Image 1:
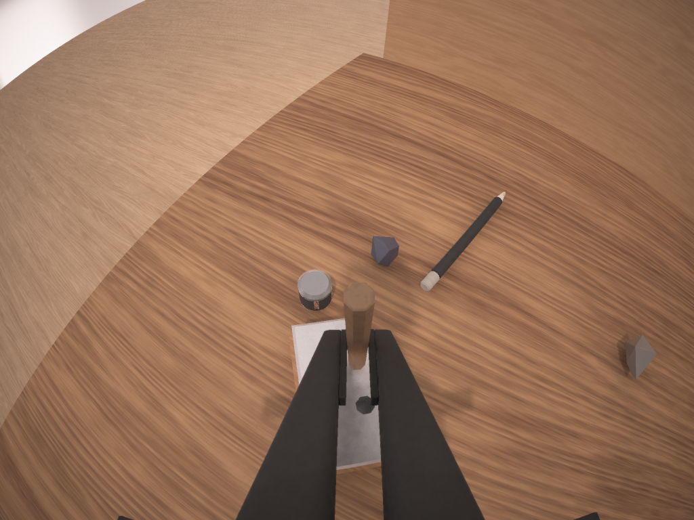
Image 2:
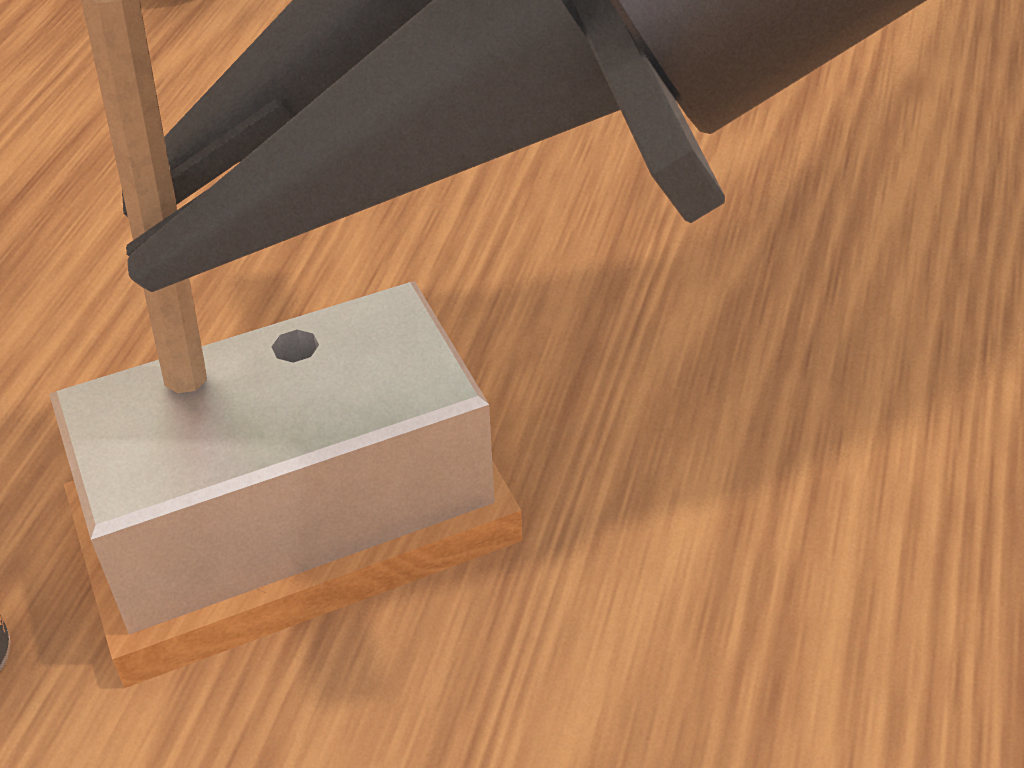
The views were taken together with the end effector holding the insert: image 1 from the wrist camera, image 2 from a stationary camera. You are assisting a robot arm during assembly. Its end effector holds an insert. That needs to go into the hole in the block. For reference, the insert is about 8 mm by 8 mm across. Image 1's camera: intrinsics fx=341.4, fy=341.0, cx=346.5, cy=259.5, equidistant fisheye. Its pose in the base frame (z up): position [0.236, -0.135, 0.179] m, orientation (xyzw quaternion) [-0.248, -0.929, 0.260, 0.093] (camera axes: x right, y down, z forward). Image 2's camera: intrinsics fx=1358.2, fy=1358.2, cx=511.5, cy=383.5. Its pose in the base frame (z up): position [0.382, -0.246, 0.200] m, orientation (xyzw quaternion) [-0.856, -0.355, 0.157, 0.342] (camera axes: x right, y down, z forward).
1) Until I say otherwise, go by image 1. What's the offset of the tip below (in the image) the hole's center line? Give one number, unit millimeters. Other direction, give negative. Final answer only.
-21.6
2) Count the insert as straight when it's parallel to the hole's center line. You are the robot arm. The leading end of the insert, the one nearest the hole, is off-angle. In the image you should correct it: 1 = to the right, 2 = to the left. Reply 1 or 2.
2
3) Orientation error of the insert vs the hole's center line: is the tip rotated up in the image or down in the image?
up
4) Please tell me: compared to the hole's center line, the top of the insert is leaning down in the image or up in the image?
down
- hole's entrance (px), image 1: [365, 405]
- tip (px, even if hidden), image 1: [356, 361]
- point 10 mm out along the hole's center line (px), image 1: [367, 402]
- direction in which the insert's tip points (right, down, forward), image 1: [0.02, 0.48, 0.88]
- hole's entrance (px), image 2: [295, 345]
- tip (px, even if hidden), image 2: [185, 378]
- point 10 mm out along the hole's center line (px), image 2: [287, 308]
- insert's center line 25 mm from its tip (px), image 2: [167, 284]
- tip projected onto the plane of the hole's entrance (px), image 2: [185, 379]
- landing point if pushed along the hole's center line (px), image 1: [356, 362]
